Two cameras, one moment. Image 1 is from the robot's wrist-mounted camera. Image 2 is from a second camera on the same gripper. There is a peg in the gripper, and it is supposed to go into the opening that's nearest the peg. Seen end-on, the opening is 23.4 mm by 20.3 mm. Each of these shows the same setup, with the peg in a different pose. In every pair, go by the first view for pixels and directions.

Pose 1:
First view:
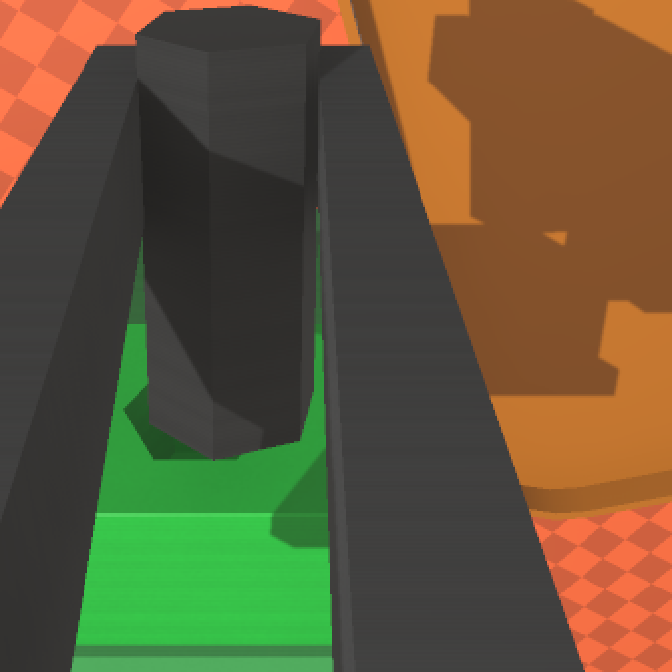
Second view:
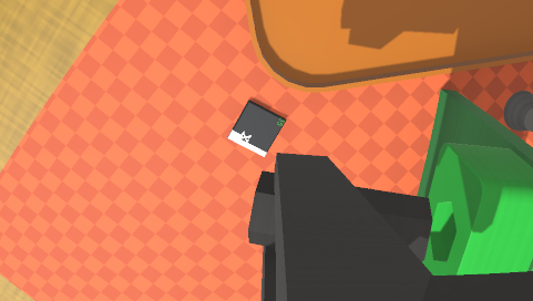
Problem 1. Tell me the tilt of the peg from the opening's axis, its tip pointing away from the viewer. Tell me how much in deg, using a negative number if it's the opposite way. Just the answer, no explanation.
-9

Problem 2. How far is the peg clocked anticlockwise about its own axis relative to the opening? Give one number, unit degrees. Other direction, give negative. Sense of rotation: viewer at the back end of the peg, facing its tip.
20
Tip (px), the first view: (233, 406)
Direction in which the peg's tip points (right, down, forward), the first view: [-0.01, 0.95, 0.30]

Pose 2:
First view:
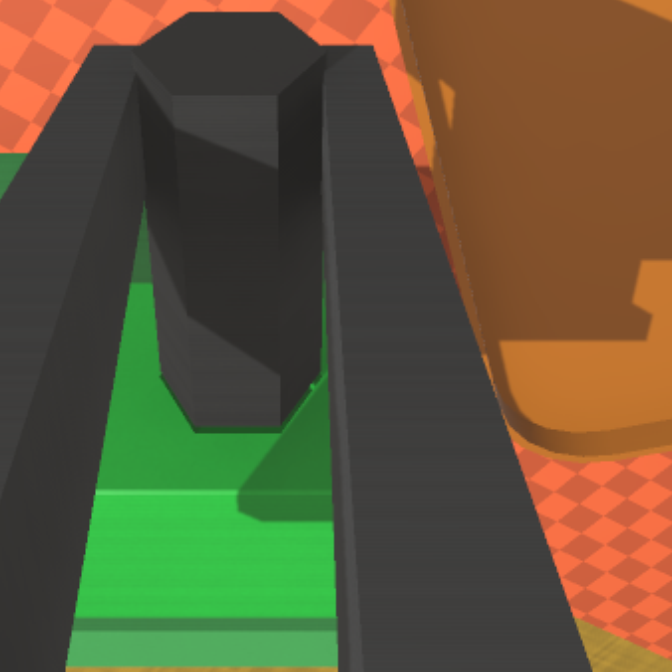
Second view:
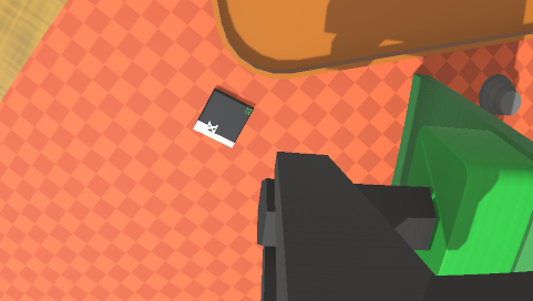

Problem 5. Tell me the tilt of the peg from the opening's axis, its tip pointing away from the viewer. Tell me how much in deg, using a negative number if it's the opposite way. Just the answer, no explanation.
0

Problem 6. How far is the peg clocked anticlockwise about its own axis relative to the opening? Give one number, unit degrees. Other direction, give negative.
0
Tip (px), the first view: (240, 370)
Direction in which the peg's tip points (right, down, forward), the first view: [0.00, 0.86, 0.51]

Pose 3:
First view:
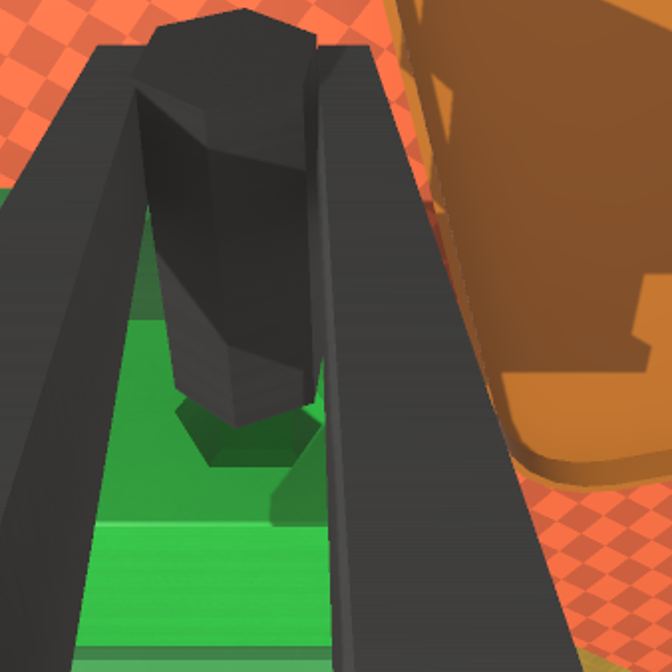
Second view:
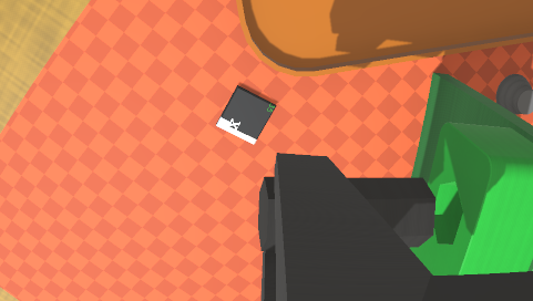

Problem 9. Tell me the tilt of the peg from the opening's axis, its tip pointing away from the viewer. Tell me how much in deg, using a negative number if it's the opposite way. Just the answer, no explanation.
3

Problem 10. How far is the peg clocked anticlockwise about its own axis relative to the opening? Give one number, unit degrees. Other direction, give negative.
21
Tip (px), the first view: (251, 364)
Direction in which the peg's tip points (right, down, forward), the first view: [0.04, 0.84, 0.54]

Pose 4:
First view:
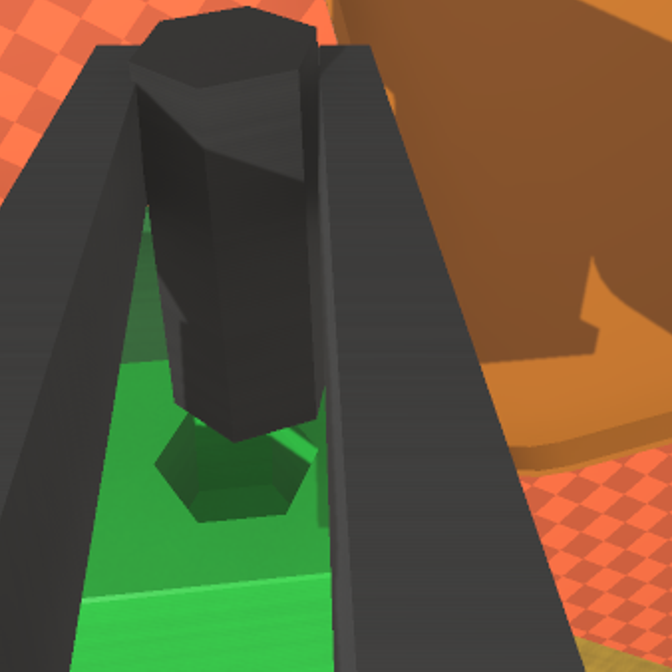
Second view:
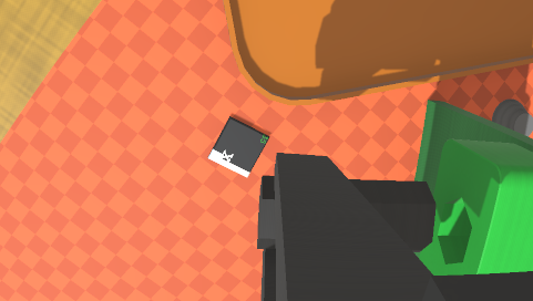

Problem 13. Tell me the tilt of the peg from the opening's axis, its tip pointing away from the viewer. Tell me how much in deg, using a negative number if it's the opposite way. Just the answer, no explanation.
-4

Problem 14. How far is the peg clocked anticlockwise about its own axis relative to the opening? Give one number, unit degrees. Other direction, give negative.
12
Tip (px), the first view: (254, 381)
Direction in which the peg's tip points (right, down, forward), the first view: [0.05, 0.89, 0.46]
